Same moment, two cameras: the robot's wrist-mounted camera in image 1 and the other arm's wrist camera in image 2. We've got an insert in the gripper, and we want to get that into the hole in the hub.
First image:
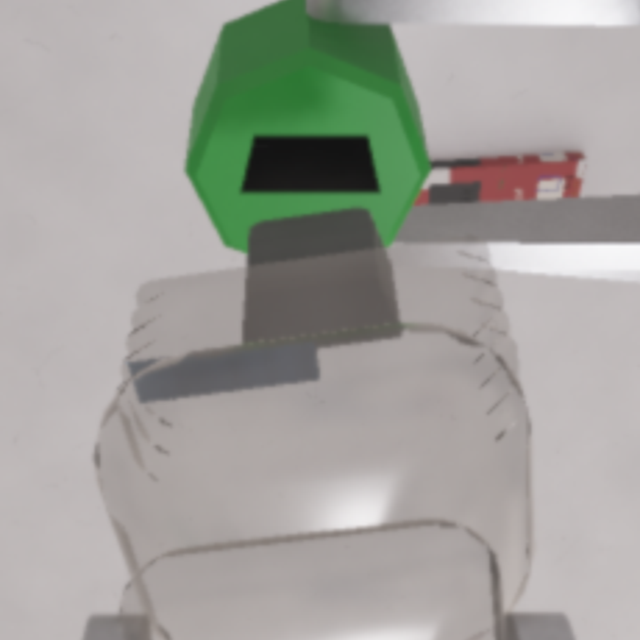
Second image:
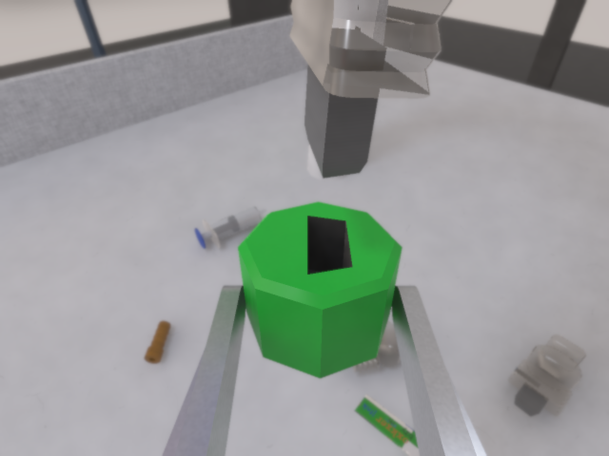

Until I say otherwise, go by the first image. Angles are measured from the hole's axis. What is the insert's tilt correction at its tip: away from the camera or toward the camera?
The tip needs 4° toward the camera.
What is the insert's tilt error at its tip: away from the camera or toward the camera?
The tip is off by 4° away from the camera.
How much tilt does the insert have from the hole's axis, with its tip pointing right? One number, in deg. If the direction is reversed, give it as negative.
0
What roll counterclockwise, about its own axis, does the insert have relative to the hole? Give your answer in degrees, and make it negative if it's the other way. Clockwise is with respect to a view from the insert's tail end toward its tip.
9
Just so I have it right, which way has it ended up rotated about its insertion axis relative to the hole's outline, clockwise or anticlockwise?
Anticlockwise
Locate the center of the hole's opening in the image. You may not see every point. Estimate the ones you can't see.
(310, 164)
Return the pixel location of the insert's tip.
(313, 237)
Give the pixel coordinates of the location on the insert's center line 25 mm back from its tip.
(316, 342)
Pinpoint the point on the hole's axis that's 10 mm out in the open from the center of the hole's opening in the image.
(311, 199)
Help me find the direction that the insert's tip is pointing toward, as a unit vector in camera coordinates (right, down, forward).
[-0.01, -0.64, 0.77]
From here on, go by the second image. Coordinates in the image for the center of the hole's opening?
(328, 242)
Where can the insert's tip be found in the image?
(332, 156)
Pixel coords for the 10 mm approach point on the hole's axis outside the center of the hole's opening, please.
(329, 202)
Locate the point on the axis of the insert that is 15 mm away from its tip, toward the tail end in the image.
(341, 72)
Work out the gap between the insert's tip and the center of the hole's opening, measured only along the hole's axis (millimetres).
20.1
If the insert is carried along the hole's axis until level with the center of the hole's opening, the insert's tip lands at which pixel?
(329, 242)
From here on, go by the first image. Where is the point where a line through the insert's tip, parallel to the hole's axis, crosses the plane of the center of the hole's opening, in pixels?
(310, 163)
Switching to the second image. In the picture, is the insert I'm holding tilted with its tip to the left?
Yes
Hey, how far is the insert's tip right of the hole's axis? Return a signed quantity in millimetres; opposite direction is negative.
0.2
